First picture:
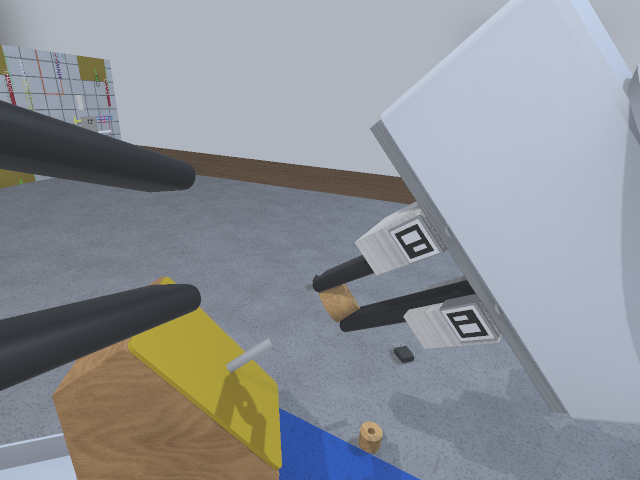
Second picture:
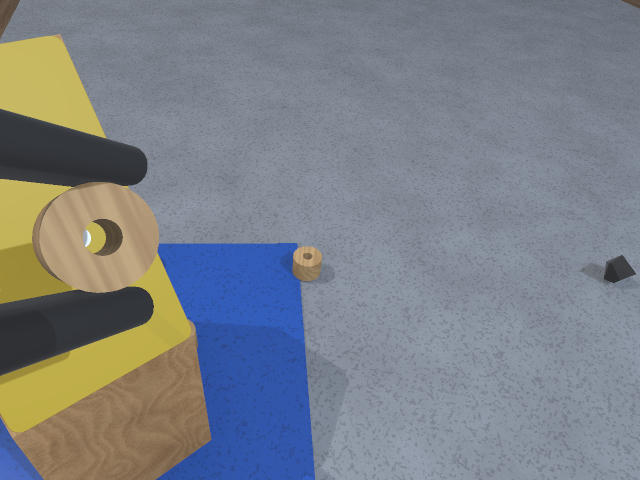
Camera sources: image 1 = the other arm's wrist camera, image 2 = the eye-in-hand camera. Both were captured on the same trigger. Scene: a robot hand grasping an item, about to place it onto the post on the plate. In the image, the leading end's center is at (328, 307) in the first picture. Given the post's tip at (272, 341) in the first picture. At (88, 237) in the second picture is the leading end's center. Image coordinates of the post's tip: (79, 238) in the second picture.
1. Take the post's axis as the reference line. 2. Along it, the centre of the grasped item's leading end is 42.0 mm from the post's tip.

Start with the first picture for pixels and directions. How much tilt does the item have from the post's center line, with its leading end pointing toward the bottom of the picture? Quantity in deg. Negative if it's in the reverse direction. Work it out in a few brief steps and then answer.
Leading end at (328, 307)
10 mm back along its center line: (342, 298)
If it were straight, that would be at (342, 298)
The difference has a component of 0.0 px toward the top of the picture
At about 1.7 px/mm, that's 0.0 / 1.7 = 0.0 mm
Its tail end leans asin(0.0 / 10) = 0° that way
Answer: 0
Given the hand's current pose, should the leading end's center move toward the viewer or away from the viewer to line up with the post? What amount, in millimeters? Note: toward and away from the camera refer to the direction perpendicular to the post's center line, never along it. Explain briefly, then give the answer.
Leading end at (328, 307), post at (272, 341)
Gap along the axis ≈ 42.0 mm
Pushed straight on, it lands at (270, 343)
Its miss has a component of 2.6 px toward the viewer
Scale that way ≈ 0.59 px/mm
Offset = 2.6 / 0.59 = 4.4 mm
Answer: 4.4 mm away
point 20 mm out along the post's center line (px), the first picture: (298, 324)
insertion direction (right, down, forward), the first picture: [-0.83, 0.55, 0.09]
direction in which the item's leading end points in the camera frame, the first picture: [-0.83, 0.55, 0.09]
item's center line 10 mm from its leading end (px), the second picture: (97, 237)
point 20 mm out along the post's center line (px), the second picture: (92, 237)
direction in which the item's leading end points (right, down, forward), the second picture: [-0.57, 0.00, 0.82]
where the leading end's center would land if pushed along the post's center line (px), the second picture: (61, 238)
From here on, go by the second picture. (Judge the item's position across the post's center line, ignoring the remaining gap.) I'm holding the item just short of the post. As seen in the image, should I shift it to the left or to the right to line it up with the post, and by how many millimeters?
To the right, 4.5 mm
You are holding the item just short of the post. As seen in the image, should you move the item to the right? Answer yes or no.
Yes
